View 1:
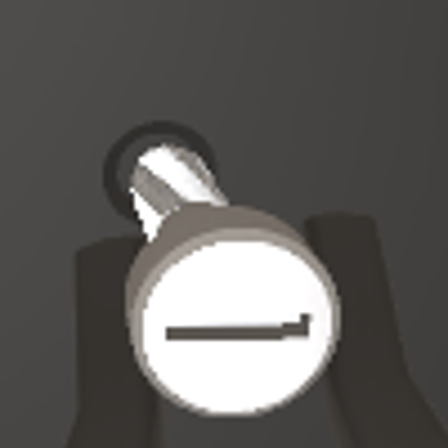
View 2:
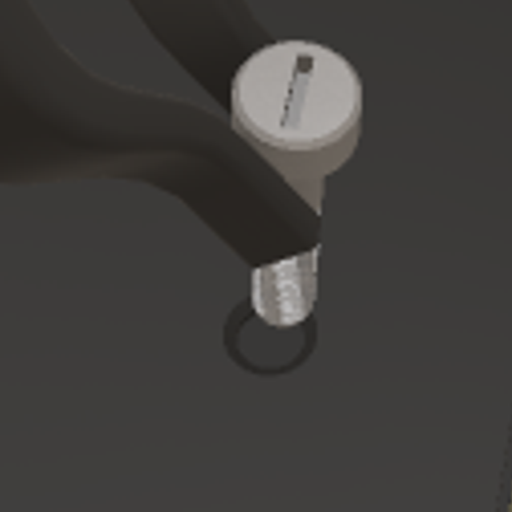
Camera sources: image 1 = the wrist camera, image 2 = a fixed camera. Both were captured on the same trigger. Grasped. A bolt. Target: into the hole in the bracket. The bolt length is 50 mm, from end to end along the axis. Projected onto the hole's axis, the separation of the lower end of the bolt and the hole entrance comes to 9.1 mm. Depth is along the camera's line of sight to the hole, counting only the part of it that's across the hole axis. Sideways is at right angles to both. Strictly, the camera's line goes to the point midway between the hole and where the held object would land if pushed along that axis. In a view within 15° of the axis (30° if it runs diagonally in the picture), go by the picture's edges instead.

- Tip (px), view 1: [169, 181]
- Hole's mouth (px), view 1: [160, 175]
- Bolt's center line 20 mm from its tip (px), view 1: [191, 228]
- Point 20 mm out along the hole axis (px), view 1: [186, 233]
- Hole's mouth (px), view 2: [270, 333]
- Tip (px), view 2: [282, 301]
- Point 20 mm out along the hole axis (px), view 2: [262, 260]
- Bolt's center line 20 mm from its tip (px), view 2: [288, 223]
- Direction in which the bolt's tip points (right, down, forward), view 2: [-0.09, 0.51, 0.86]
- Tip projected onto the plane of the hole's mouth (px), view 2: [286, 334]
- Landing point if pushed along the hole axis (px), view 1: [158, 157]
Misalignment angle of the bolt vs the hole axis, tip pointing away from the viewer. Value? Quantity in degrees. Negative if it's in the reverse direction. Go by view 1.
5
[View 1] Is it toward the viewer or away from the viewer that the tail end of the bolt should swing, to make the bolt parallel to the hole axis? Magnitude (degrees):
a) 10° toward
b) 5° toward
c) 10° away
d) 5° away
d
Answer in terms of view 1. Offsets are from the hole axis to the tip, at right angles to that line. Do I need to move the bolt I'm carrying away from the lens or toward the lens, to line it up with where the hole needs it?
I need to move it away from the lens.
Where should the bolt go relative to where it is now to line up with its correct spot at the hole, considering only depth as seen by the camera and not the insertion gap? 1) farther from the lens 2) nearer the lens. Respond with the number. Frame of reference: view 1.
1
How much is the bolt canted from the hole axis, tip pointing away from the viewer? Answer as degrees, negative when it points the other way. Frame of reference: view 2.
-1
